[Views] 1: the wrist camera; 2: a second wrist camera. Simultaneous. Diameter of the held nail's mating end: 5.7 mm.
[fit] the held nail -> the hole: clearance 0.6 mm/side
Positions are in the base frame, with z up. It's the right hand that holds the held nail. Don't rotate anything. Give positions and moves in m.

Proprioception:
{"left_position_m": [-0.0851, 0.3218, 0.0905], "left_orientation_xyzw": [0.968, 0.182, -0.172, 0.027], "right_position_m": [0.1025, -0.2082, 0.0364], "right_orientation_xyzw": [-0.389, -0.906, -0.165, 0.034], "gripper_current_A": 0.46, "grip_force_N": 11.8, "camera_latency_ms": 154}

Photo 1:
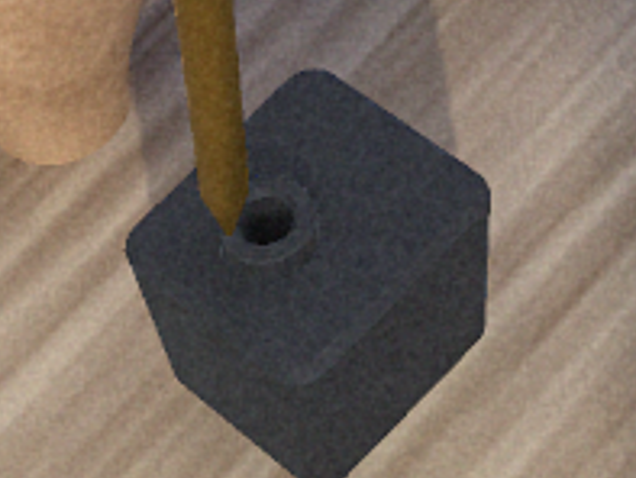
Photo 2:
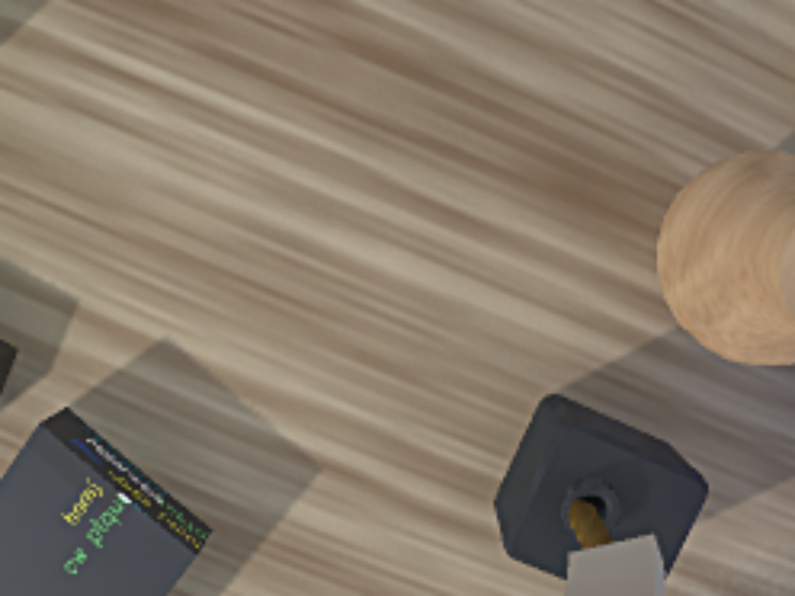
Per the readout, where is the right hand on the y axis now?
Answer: -0.2082 m

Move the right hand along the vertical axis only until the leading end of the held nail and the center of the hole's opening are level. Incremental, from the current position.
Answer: [0.0000, 0.0000, -0.0014]
